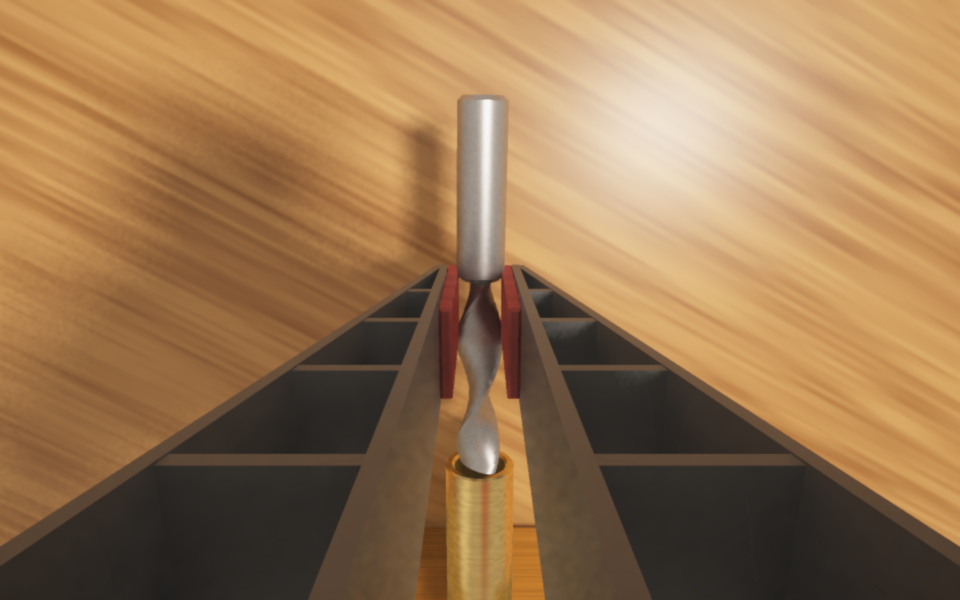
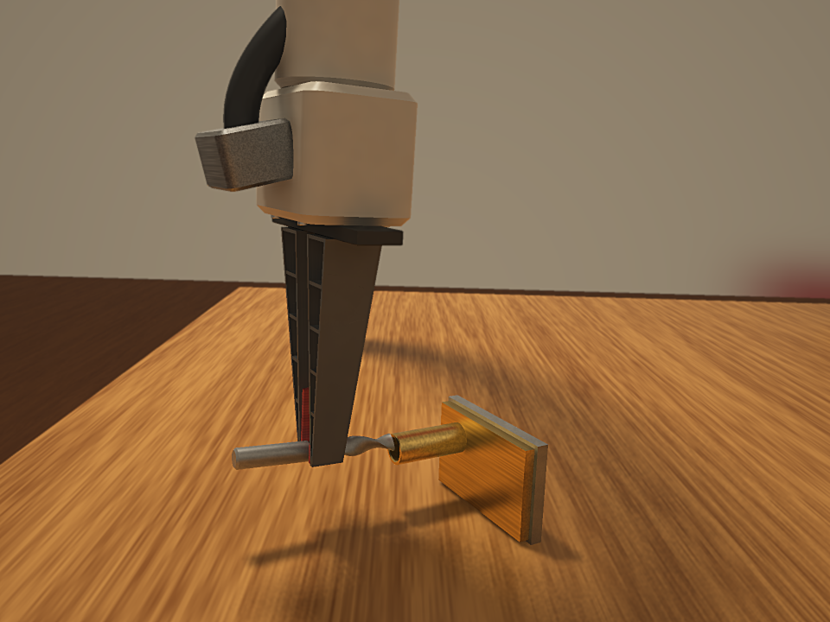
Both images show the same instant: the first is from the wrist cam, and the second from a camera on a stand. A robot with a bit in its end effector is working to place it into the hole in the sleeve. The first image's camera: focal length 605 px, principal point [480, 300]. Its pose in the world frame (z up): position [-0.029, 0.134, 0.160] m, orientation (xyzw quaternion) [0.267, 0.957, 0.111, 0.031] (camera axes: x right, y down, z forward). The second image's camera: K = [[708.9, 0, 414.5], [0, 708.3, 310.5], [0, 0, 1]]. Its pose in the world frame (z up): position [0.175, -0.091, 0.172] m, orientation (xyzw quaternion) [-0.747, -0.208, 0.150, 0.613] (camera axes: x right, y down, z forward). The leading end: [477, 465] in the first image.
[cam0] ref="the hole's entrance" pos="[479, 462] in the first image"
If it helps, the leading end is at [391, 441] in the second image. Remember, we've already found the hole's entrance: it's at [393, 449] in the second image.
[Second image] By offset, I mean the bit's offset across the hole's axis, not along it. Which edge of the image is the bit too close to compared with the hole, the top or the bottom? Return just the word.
top
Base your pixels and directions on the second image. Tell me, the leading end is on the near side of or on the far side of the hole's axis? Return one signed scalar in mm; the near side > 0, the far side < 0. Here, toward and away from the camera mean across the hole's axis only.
2.3
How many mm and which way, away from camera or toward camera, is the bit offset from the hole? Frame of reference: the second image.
2.3 mm toward the camera.
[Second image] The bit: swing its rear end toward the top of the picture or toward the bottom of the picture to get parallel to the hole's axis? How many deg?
Down, 4 degrees
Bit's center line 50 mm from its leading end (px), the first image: [480, 242]
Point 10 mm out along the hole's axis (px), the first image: [479, 421]
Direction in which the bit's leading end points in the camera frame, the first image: [-0.01, 0.96, 0.29]
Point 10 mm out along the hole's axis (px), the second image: [375, 452]
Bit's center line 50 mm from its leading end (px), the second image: [294, 452]
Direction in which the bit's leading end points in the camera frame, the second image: [0.88, -0.01, 0.48]
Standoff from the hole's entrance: 1.7 mm
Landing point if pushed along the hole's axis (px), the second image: [394, 441]
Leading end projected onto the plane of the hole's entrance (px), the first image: [477, 471]
